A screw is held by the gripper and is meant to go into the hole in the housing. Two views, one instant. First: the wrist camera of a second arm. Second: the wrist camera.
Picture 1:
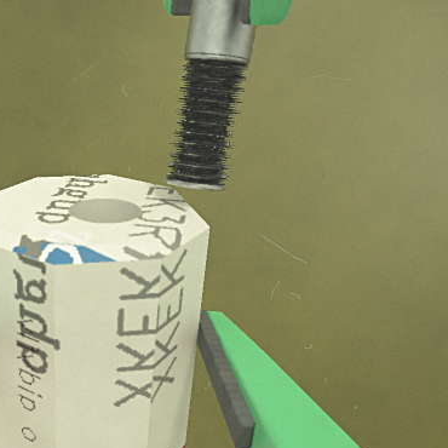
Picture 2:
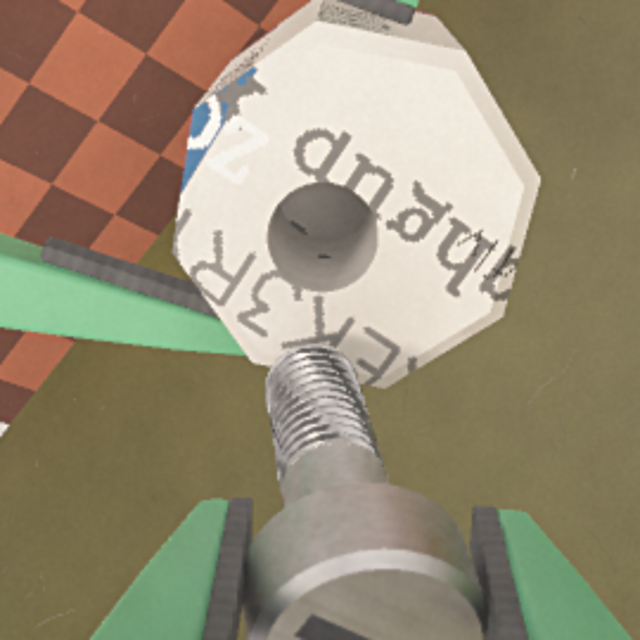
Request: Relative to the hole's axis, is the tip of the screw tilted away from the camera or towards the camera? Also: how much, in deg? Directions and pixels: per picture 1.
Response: 12° towards
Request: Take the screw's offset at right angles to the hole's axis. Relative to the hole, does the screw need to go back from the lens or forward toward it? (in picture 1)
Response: Forward toward the lens, 6.7 mm.
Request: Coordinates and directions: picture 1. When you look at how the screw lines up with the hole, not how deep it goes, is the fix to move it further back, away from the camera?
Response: No
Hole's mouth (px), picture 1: [105, 210]
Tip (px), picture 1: [195, 186]
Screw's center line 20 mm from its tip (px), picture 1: [214, 74]
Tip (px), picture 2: [310, 383]
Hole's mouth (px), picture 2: [322, 238]
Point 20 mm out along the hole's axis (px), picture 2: [319, 284]
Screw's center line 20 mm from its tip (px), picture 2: [331, 473]
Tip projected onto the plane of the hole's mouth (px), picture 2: [311, 374]
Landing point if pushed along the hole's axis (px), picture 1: [193, 202]
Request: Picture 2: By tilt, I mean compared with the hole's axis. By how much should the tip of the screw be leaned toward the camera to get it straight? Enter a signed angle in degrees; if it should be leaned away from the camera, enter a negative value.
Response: -9°
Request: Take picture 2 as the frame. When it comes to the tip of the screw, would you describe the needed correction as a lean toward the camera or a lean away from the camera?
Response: Away
